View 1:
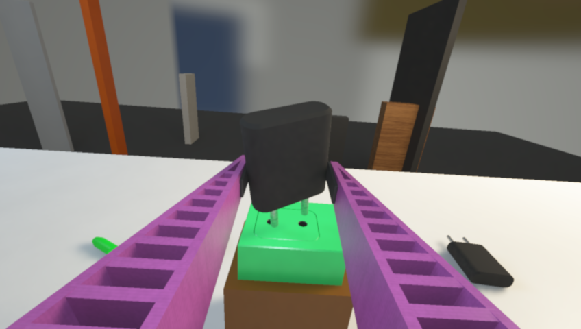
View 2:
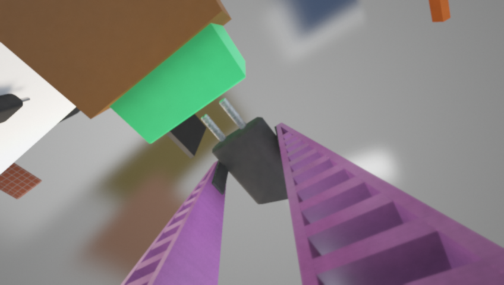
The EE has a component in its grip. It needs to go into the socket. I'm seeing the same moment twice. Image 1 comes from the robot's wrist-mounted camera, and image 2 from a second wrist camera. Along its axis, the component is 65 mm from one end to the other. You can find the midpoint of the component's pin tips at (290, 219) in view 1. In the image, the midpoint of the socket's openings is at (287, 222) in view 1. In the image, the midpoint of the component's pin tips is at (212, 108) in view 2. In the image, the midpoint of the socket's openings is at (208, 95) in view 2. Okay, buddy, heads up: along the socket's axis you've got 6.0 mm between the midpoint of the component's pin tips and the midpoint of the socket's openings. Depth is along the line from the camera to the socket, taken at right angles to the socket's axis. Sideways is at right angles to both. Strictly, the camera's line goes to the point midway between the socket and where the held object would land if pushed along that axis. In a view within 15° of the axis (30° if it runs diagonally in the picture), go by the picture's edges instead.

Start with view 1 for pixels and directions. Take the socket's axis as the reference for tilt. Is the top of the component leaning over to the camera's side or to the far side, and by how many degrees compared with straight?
To the camera's side, 12 degrees.
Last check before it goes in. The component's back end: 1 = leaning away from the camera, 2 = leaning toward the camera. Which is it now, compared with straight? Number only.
2
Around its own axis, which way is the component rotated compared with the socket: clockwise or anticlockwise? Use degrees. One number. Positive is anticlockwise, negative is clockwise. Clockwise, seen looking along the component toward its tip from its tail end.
+27
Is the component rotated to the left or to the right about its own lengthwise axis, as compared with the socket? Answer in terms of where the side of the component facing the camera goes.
Right
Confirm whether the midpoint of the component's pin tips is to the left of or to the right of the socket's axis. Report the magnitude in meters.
0.0015 m right
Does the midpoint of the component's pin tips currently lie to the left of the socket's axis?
No
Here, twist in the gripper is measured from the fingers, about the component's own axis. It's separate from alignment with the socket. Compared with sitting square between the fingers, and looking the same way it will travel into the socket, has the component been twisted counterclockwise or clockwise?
counterclockwise
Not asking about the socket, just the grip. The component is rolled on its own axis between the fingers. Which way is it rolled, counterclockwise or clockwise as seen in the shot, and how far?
Counterclockwise, 28°
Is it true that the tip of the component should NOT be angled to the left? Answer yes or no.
no
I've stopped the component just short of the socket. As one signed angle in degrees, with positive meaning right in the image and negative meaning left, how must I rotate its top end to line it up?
4°
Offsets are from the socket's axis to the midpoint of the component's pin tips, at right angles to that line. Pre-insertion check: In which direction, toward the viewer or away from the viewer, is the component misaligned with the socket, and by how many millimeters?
Toward the viewer, 4.4 mm
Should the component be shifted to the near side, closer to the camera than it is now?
No
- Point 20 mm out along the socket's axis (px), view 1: (289, 193)
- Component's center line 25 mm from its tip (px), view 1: (289, 185)
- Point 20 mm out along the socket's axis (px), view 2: (230, 123)
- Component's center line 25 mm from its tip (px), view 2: (241, 143)
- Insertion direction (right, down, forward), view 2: [-0.55, -0.72, -0.43]
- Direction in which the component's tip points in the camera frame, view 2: [-0.62, -0.76, -0.22]
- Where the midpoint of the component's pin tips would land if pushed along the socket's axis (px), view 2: (204, 99)
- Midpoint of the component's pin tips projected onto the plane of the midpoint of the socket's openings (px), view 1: (289, 227)
